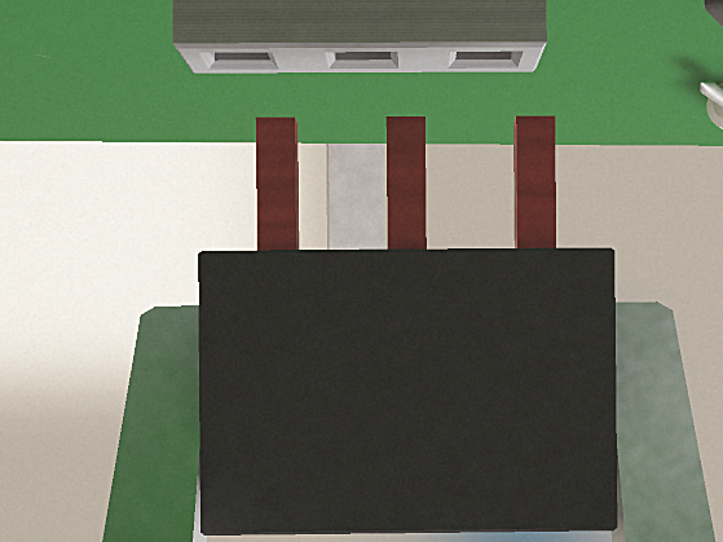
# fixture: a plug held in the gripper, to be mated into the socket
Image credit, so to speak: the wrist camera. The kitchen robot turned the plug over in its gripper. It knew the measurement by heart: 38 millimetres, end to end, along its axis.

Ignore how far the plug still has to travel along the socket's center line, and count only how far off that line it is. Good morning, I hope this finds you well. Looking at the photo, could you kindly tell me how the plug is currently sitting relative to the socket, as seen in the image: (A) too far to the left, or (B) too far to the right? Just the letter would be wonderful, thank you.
B

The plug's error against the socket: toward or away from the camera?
Toward
